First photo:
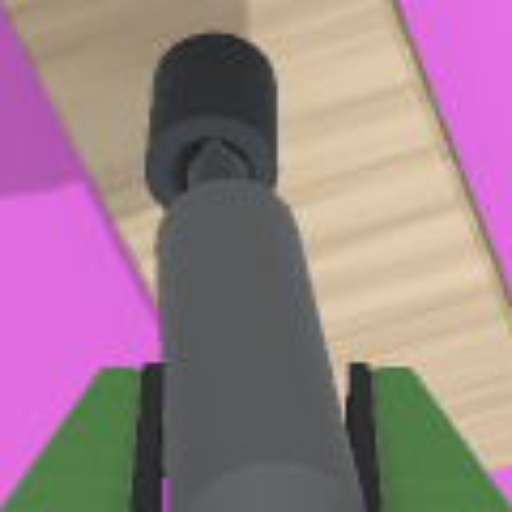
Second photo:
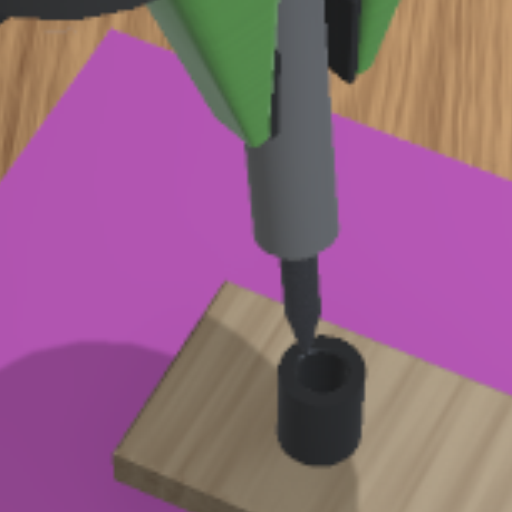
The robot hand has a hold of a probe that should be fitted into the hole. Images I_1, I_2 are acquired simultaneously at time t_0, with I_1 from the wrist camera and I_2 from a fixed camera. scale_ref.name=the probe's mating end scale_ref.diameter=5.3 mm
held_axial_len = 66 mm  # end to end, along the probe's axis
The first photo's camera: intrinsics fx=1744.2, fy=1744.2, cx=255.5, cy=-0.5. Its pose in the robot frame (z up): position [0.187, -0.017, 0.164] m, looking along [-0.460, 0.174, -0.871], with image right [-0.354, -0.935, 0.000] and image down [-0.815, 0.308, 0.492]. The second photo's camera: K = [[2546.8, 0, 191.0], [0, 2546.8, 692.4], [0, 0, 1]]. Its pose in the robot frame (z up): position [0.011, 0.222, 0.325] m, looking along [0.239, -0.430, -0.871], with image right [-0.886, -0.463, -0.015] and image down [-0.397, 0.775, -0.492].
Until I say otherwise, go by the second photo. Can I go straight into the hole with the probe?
No. Swing the probe's rear end 5 degrees to the right and 12 degrees toward the viewer, pivoting on its tip. Shift the probe 2.4 mm to the right and 2.6 mm toward the viewer. Then guide it straight in.
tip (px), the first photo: (212, 142)
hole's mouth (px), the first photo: (211, 172)
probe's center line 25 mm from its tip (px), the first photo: (229, 260)
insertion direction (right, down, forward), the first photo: [0.00, -0.49, 0.87]
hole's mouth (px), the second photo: (322, 370)
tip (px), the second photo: (306, 354)
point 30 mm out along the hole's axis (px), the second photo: (328, 235)
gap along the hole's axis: 0.2 mm
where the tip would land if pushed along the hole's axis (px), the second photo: (306, 355)
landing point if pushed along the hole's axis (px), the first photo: (213, 141)
